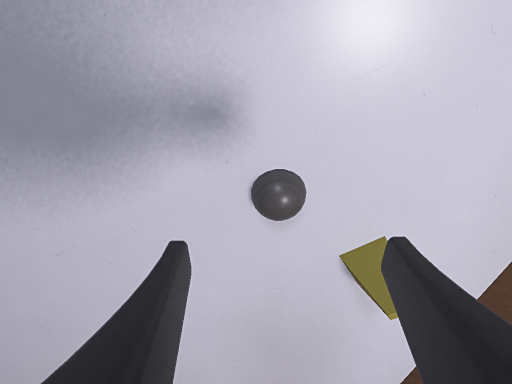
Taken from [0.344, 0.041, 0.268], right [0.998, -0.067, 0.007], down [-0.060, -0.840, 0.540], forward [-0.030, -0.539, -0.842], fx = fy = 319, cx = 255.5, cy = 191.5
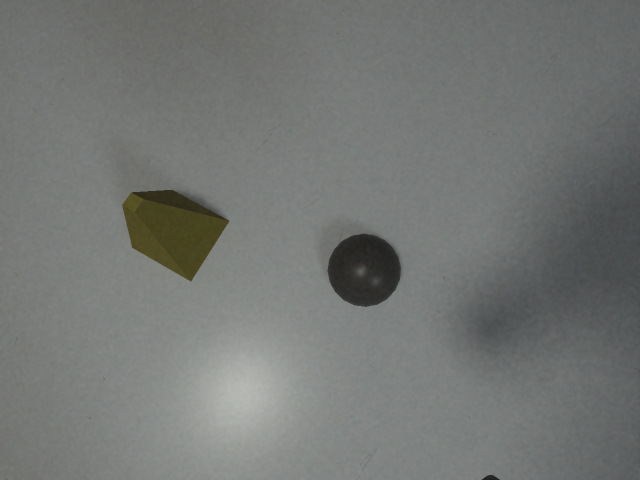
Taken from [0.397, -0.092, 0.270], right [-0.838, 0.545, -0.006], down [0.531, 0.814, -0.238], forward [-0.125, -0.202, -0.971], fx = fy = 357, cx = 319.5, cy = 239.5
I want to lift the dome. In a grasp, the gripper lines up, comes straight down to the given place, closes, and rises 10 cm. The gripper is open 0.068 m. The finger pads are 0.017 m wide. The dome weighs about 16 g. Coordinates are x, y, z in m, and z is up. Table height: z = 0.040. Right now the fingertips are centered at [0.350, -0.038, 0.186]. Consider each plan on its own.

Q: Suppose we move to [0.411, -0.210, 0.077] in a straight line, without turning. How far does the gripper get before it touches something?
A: About 0.174 m

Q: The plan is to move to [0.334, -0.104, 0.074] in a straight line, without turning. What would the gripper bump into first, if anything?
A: Nothing

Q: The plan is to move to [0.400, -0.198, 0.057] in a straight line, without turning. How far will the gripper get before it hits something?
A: About 0.182 m

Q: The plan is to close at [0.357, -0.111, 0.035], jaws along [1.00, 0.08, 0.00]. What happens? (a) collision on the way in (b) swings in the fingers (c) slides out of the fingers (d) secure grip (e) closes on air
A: a

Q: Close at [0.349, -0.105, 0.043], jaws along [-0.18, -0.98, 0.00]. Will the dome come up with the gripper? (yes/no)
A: yes
